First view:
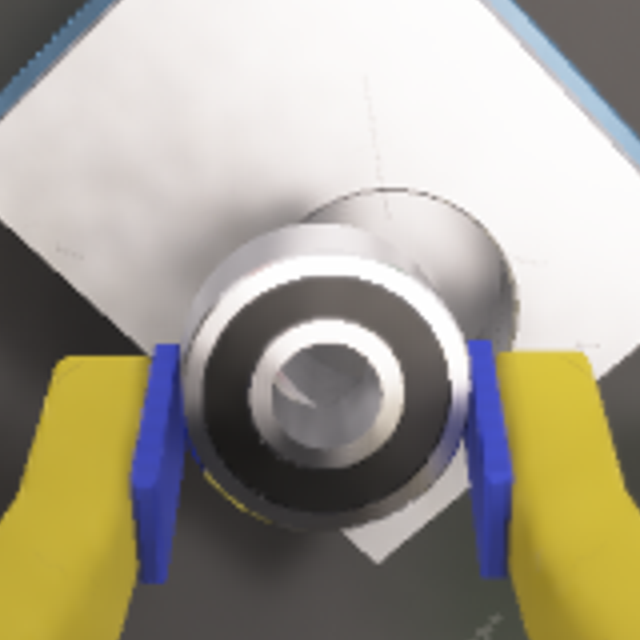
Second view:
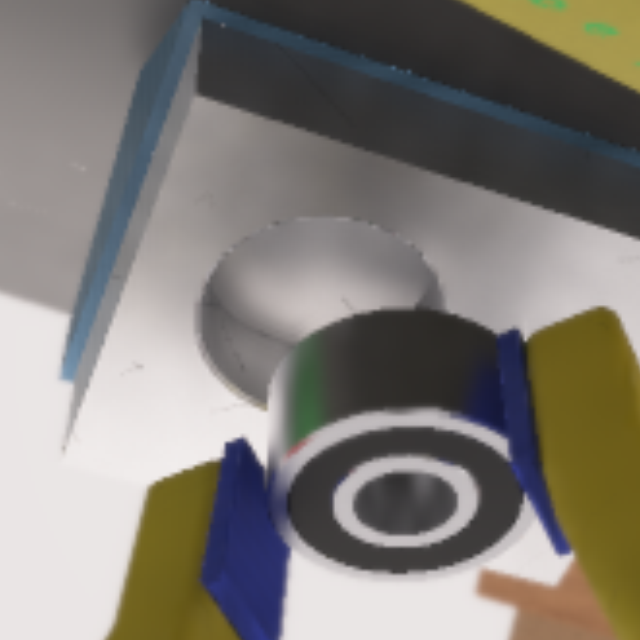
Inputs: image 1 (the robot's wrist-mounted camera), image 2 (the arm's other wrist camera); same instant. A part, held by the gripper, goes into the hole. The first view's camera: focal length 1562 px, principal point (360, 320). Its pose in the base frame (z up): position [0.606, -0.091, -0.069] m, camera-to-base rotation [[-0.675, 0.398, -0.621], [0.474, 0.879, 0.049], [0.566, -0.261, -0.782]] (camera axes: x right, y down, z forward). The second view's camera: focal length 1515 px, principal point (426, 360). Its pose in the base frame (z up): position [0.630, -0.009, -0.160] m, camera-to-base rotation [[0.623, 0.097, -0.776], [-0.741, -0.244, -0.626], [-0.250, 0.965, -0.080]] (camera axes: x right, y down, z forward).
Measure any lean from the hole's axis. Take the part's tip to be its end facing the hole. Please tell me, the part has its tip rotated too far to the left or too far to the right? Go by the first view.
Too far to the left.
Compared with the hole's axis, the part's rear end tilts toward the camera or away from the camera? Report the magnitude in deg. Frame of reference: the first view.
Toward, 7°
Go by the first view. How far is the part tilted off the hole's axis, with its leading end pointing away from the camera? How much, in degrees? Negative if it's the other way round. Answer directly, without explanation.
7
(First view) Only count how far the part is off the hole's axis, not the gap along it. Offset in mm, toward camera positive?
1 mm
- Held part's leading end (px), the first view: (317, 356)
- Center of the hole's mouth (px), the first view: (388, 313)
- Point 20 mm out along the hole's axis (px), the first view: (398, 411)
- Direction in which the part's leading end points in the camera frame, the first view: [-0.09, -0.25, 0.96]
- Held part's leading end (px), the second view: (400, 401)
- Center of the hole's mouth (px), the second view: (323, 324)
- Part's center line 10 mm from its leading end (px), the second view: (405, 499)
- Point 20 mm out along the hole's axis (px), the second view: (328, 480)
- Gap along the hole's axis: 12 mm
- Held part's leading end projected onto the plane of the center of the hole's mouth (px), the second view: (391, 309)
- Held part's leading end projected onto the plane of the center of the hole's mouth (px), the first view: (318, 300)
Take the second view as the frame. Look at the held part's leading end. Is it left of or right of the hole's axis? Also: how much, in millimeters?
Right, 6 mm
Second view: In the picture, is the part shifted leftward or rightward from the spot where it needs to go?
It's shifted rightward.
